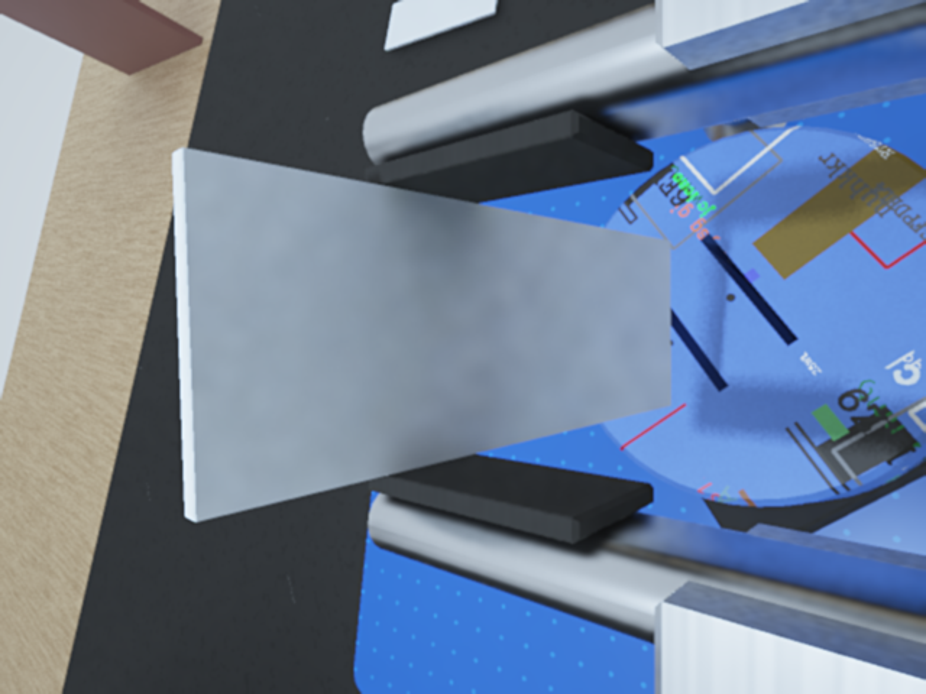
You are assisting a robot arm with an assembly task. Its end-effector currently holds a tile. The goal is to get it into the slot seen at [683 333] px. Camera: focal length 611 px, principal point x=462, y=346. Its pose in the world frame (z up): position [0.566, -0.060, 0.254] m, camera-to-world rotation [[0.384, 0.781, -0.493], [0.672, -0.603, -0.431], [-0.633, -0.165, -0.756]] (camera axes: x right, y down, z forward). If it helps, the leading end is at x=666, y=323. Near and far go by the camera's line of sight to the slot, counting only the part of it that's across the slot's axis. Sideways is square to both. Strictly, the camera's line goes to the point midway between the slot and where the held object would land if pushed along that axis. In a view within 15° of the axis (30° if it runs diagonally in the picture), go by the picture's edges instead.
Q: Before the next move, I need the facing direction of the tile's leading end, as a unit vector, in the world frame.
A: [-0.12, 0.18, -0.98]

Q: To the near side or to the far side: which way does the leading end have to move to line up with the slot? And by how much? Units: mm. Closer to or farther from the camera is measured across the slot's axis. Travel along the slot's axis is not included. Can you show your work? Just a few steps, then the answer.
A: Leading end at x=666, y=323, slot at x=683, y=333
Gap along the axis ≈ 29.1 mm
Pushed straight in, it lands at x=713, y=347
Its miss has a component of 32.9 px to the near side
Scale that way ≈ 4.04 px/mm
Offset = 32.9 / 4.04 = 8.1 mm
Final answer: Far side, 8.1 mm

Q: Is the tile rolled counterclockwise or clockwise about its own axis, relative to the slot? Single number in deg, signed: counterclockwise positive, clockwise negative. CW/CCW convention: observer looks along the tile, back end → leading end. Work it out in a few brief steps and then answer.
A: Across its leading end, its midline runs from x=666, y=241 to x=666, y=405
Matched to the slot, that would run from x=619, y=263 to x=718, y=390
So it's rolled about 39° clockwise
Final answer: -39

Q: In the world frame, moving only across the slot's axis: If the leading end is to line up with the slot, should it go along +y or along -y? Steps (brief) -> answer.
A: Move toward the bottom of the picture ≈ 0.2 mm, along [0.42, -0.91, 0.00]
Move to the far side ≈ 8.2 mm, along [-0.91, -0.42, 0.00]
y: 0.2 × -0.91 + 8.2 × -0.42 = -3.6 mm
Final answer: -y

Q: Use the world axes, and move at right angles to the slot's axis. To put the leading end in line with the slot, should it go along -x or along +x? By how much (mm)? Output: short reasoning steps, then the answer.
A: Move toward the bottom of the picture ≈ 0.2 mm, along [0.42, -0.91, 0.00]
Move to the far side ≈ 8.2 mm, along [-0.91, -0.42, 0.00]
x: 0.2 × 0.42 + 8.2 × -0.91 = -7.4 mm
Final answer: -x, 7.4 mm

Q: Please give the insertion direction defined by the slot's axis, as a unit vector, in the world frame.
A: [0.00, 0.00, -1.00]

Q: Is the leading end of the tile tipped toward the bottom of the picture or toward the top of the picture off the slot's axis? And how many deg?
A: Up, 12 deg

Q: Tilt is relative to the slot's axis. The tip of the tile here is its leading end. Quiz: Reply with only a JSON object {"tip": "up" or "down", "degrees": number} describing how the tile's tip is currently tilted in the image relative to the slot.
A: {"tip": "up", "degrees": 12}

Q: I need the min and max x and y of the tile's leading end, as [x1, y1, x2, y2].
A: [661, 240, 671, 405]

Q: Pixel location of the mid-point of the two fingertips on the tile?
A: x=414, y=330

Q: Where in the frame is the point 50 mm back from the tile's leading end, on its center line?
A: x=509, y=328

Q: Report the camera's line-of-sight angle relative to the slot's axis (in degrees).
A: 23 deg

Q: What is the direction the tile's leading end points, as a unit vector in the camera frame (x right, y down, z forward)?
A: [0.69, -0.04, 0.72]

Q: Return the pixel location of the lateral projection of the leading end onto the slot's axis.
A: x=633, y=308

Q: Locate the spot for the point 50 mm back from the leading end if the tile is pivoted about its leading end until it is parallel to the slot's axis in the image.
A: x=531, y=254
